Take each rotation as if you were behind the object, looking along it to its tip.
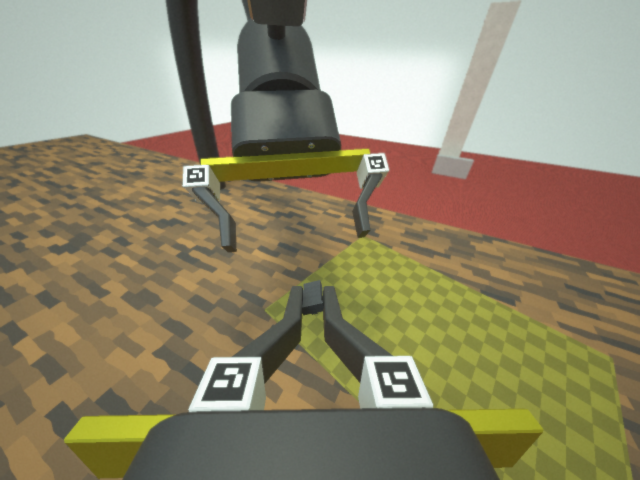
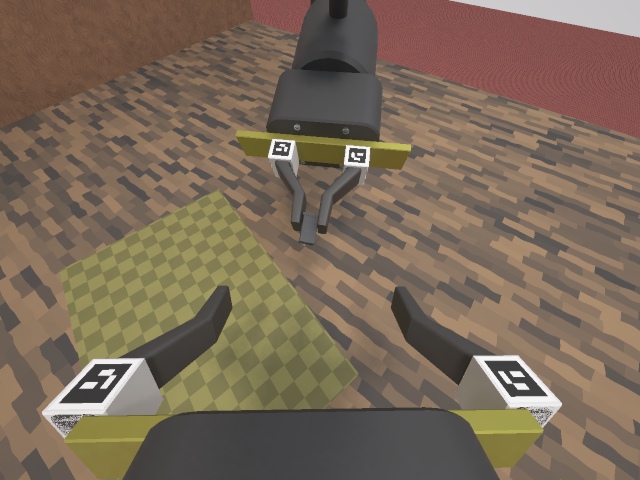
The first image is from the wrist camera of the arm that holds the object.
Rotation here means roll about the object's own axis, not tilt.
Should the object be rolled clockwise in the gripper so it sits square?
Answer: yes

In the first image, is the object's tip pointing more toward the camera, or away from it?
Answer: away
